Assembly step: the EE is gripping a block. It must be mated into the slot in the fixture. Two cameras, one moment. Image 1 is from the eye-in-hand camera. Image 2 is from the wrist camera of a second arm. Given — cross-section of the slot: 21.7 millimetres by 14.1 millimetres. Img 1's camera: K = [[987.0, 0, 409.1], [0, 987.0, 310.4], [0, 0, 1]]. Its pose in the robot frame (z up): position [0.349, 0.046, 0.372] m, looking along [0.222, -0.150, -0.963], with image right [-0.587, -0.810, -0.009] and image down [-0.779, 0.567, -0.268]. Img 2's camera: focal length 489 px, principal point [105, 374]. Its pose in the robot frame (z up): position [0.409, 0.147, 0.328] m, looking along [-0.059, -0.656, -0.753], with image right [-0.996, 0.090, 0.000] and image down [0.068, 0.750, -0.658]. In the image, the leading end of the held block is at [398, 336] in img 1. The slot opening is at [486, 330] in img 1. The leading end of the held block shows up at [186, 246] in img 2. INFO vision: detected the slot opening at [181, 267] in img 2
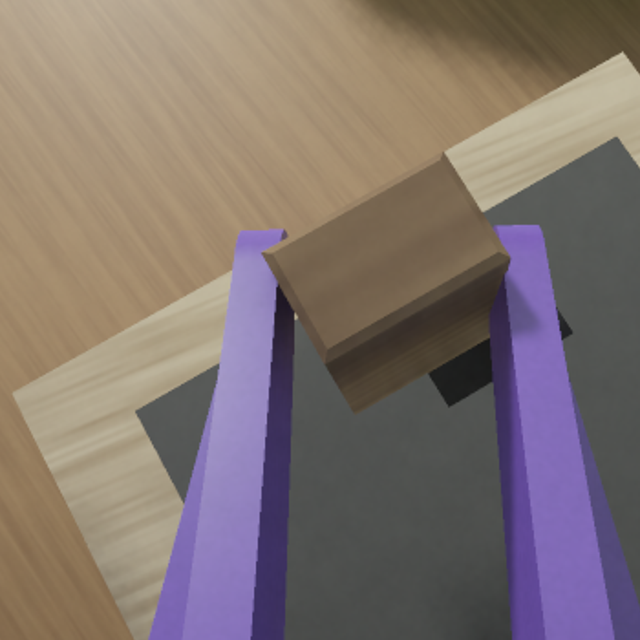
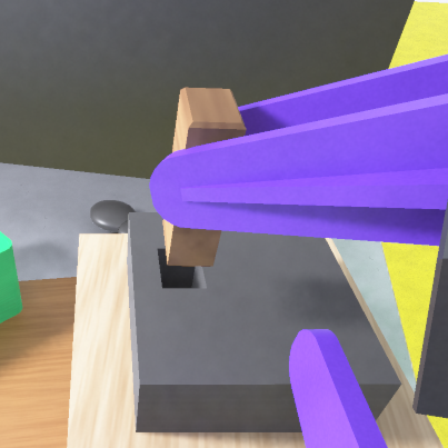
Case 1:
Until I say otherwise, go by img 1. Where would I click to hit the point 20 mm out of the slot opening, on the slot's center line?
[496, 291]
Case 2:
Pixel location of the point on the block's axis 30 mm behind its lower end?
[388, 275]
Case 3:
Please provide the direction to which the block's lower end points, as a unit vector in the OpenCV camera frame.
[0.02, 0.23, 0.97]
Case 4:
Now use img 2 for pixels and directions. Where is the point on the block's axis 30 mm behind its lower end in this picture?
[205, 140]
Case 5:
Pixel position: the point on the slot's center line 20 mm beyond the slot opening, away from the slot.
[188, 212]
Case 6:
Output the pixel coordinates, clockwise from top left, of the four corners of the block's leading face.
[165, 227], [201, 228], [208, 266], [170, 265]
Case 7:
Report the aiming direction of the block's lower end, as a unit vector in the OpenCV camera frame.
[-0.03, 0.63, 0.77]
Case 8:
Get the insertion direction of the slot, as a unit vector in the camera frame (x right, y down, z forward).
[0.00, 0.66, 0.75]
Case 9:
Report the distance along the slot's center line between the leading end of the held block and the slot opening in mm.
17.5 mm
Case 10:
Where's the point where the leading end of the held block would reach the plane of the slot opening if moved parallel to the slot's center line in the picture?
[179, 294]
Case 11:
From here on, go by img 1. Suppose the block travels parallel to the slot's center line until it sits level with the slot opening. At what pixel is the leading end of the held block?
[401, 365]
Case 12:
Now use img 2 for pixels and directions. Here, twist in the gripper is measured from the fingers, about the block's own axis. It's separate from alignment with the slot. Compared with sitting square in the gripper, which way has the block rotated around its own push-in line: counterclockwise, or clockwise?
It has rotated counterclockwise, by 29 degrees.
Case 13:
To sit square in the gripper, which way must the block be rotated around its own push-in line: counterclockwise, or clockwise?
It must be rotated clockwise, by 29 degrees.
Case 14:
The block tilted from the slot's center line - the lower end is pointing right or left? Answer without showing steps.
Left
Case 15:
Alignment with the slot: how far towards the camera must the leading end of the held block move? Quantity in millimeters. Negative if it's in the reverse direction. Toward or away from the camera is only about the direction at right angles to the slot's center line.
-13.7
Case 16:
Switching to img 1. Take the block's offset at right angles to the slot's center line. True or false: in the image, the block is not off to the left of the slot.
False
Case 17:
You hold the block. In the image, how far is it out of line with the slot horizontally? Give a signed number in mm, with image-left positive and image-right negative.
+12.6 mm
